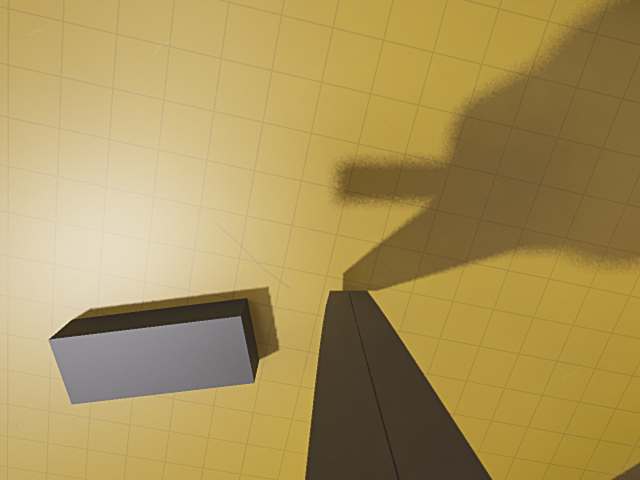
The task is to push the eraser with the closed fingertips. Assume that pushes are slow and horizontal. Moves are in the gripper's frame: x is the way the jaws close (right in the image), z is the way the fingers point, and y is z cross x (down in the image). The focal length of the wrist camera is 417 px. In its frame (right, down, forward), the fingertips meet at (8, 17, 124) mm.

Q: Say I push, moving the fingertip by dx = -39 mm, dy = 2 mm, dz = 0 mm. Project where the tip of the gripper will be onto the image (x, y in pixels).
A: (218, 304)

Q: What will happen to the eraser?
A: It slides, and turns counterclockwise by about 10° (seen from above).

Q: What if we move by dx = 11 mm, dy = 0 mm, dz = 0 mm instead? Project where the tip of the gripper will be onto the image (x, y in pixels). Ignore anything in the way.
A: (383, 297)

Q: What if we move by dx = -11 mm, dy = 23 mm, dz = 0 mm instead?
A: (312, 364)

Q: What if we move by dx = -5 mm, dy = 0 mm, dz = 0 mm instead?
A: (330, 297)
